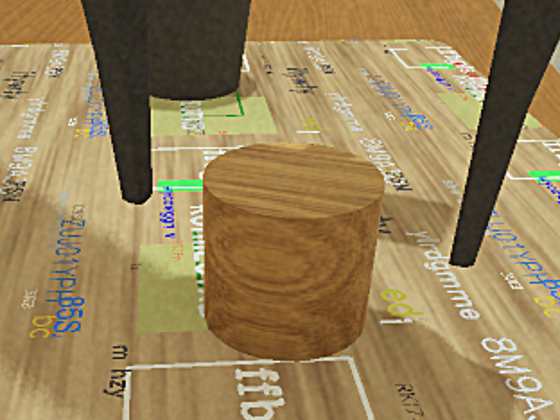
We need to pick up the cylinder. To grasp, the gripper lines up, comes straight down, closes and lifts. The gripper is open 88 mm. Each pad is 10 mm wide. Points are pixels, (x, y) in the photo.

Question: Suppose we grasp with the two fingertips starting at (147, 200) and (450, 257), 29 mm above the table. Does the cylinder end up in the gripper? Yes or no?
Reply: Yes
